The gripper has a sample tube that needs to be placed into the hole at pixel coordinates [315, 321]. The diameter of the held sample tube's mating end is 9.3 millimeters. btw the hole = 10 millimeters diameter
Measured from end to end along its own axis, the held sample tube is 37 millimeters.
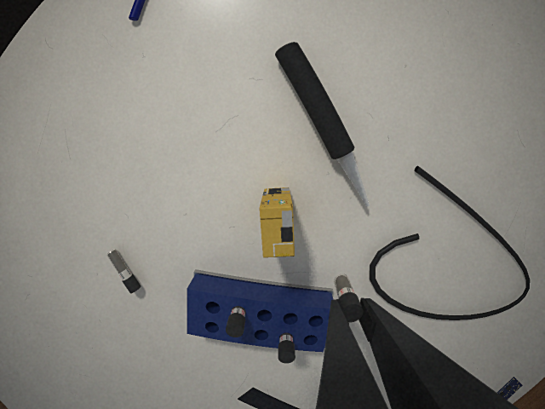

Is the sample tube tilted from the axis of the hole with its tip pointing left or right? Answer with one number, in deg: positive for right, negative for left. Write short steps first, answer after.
Tip at (341,279)
30 mm back along its center line: (349,306)
If it were straight, that would be at (352,307)
The difference has a component of 2.3 px left
At about 1.93 px/mm, that's 2.3 / 1.93 = 1.2 mm
Its rear end leans asin(1.2 / 30) = 2° that way, so its tip points right
=> 2
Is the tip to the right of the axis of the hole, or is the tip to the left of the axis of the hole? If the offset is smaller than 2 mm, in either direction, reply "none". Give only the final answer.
right
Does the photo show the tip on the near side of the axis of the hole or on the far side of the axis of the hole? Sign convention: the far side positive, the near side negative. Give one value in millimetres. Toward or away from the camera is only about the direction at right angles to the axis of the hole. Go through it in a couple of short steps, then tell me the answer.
Tip at (341,279), hole at (315,321)
Gap along the axis ≈ 7.7 mm
Pushed straight in, it lands at (338,274)
Its miss has a component of 38.6 px to the near side
Scale that way ≈ 1.23 px/mm
Offset = 38.6 / 1.23 = 31.4 mm
=> -31.4
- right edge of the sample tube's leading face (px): (347,278)
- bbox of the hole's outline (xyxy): [308, 315, 323, 326]
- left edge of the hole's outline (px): (308,323)
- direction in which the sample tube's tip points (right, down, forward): [0.07, -0.22, 0.97]
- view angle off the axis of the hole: 38°
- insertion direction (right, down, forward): [0.02, -0.23, 0.97]
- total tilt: 3°
